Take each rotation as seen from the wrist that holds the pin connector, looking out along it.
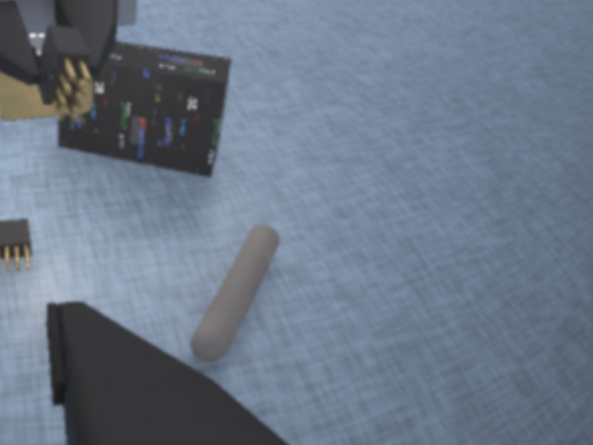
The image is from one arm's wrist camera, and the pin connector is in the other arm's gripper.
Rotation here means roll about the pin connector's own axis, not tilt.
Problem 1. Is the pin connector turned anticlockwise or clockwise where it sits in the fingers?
anticlockwise
